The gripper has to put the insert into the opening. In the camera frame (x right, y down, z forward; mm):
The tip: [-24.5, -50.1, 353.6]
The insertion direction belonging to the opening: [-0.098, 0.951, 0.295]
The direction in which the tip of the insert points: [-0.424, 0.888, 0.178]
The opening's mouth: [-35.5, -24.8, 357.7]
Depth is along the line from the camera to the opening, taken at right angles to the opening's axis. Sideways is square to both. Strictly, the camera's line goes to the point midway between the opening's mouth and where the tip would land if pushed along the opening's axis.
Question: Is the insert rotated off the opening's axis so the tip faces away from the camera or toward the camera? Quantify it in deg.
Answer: 4° toward

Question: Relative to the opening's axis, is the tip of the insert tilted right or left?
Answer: Left

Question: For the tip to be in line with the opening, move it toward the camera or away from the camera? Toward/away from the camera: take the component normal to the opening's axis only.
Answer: Toward

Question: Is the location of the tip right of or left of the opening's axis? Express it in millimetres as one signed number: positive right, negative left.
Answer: 9
